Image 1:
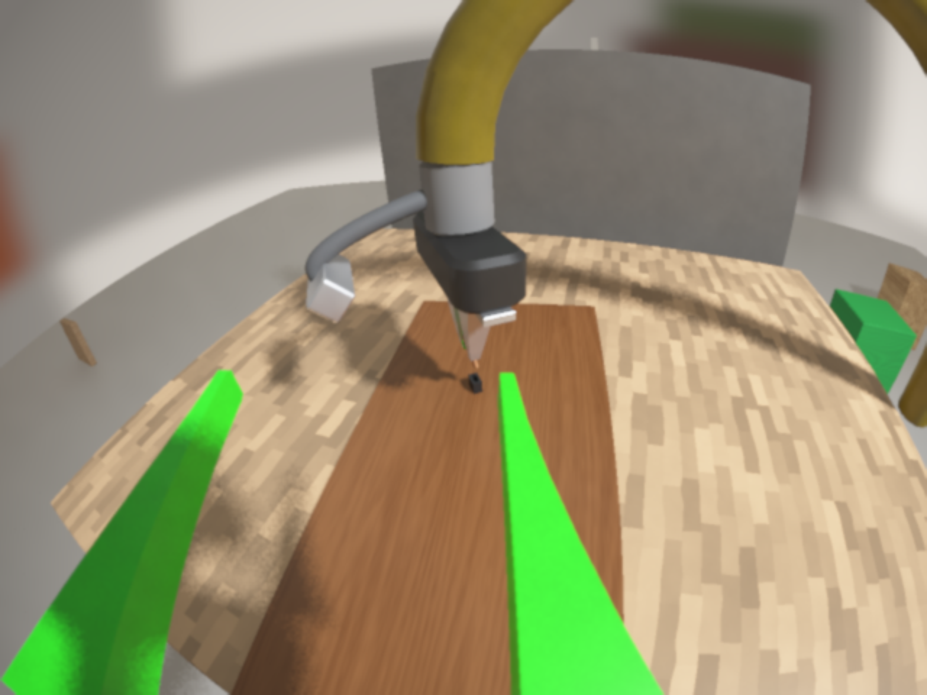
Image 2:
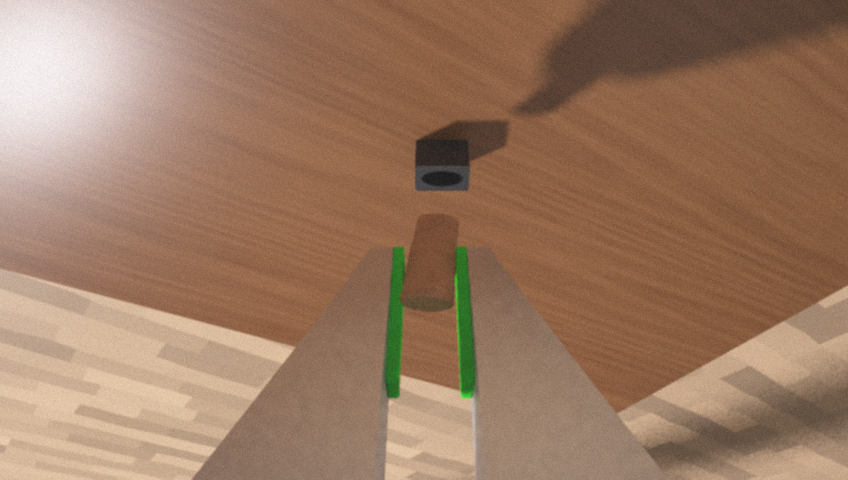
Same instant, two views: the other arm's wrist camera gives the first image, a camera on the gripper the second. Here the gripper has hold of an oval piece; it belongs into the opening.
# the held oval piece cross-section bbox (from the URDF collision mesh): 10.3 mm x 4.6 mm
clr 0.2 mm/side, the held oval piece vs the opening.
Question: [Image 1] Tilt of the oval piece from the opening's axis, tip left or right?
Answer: right

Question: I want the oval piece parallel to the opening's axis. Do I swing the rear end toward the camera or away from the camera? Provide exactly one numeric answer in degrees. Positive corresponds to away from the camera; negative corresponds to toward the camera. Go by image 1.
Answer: 8

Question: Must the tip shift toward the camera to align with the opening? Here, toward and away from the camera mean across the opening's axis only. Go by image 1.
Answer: no

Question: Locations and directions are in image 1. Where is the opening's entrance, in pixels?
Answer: [475, 378]

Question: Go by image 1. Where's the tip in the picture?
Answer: [475, 364]

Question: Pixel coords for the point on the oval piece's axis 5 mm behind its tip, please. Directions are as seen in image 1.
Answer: [473, 360]

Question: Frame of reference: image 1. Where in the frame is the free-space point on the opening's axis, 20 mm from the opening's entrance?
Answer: [473, 359]

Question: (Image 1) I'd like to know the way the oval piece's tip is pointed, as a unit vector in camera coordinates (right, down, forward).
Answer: [0.26, 0.70, 0.66]

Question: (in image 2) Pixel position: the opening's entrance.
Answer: [442, 178]

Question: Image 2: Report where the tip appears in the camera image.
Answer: [437, 220]

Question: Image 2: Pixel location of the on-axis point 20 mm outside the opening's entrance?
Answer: [443, 234]

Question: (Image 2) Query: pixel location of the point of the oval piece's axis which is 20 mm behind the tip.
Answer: [430, 270]

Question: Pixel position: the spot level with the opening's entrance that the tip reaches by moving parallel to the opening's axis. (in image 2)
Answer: [436, 180]

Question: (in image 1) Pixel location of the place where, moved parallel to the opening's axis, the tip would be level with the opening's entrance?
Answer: [476, 378]

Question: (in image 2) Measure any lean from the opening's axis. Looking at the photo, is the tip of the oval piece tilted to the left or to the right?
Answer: To the right.
